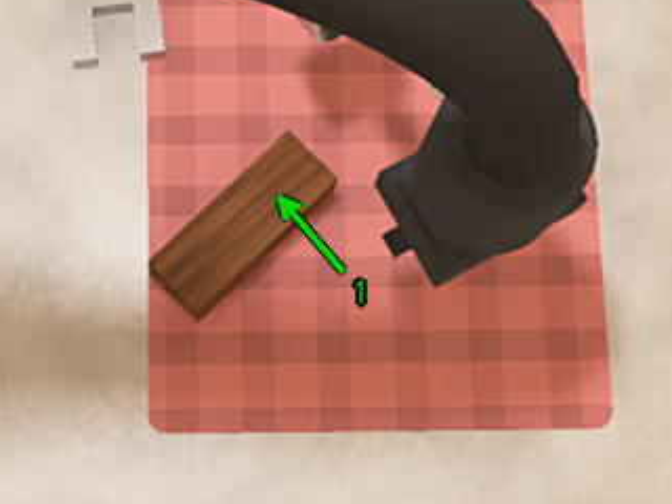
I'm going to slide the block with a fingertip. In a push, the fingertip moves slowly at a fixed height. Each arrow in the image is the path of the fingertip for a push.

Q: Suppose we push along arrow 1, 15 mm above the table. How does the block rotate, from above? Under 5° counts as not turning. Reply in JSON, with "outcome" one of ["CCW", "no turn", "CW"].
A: {"outcome": "CCW"}
